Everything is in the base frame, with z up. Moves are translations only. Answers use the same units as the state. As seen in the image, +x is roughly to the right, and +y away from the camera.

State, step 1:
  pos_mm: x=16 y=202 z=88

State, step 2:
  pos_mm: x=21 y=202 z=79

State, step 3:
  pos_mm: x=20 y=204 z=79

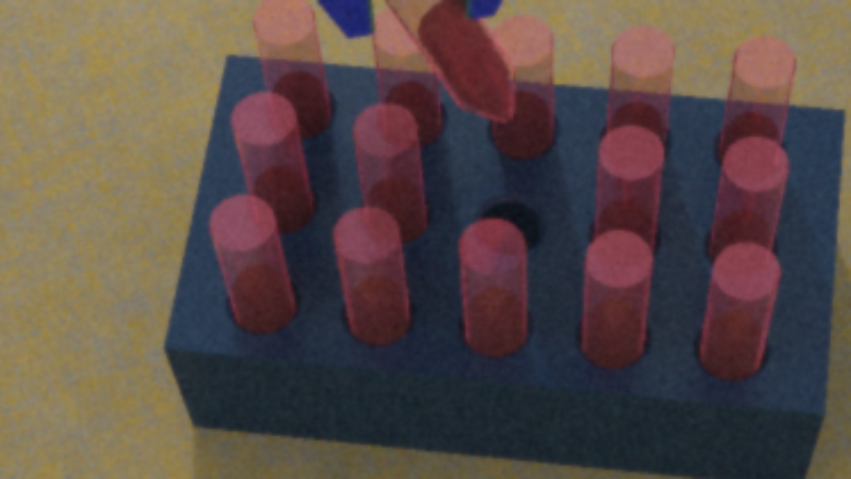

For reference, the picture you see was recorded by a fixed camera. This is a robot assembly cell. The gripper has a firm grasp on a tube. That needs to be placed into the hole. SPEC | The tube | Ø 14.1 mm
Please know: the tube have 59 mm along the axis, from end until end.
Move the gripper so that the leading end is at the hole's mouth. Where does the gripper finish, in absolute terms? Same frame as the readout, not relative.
x=20 y=203 z=38
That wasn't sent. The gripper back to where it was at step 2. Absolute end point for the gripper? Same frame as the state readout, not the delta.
x=21 y=202 z=79
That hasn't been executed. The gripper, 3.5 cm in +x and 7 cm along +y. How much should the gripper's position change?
x=35 y=70 z=0
